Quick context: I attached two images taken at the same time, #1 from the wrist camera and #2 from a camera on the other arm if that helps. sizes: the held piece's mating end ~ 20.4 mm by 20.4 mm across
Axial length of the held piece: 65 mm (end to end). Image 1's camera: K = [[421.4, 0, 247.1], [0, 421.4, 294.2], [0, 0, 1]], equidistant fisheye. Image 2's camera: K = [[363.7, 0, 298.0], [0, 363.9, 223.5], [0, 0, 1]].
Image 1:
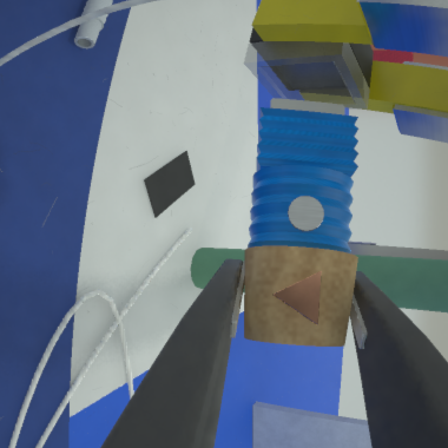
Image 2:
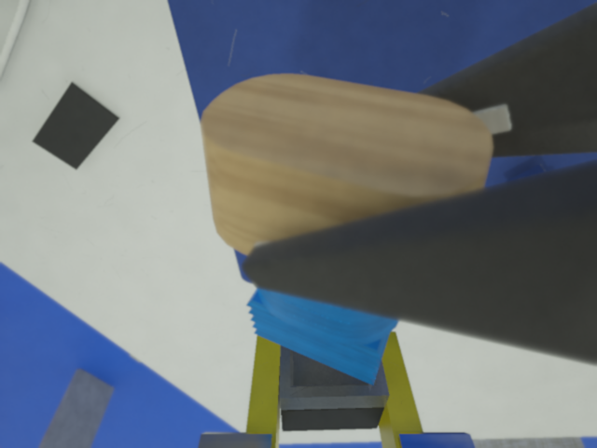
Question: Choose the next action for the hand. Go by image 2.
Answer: Tilt the held piece's rear end 7 degrees away from the camera, pivoting on its leading end. Turn it 27 degrees counterclockwise, as seen from its rear end. Move the held piece 0.9 mm right. Then push it straight in.
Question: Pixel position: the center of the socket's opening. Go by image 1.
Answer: (308, 85)
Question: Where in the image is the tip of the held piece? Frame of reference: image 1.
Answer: (304, 116)
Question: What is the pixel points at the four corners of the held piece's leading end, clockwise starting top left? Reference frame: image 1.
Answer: (272, 98), (342, 104), (331, 132), (270, 126)
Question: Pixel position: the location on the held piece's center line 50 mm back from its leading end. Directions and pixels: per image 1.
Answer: (295, 284)
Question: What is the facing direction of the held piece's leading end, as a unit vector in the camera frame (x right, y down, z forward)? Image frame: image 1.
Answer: [0.08, -1.00, 0.03]
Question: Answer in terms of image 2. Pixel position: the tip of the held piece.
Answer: (328, 326)
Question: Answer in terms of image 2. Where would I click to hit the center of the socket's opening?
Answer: (329, 346)
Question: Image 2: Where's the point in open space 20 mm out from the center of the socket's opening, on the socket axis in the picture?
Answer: (334, 305)
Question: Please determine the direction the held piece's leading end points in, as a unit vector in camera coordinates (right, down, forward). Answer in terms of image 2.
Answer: [0.04, 0.68, 0.73]
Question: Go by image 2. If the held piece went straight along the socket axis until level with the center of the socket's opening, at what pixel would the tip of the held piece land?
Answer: (326, 346)
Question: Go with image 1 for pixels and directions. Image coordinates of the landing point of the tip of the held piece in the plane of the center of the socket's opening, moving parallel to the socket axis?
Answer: (309, 87)
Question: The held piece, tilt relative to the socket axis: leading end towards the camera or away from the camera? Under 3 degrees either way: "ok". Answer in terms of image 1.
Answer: ok
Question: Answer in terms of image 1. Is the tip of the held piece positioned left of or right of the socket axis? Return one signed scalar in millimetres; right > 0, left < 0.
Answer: +0.3
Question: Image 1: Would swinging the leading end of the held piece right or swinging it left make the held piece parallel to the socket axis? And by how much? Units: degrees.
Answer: right, 7 degrees
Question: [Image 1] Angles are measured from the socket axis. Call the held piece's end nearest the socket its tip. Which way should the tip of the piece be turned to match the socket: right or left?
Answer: Right
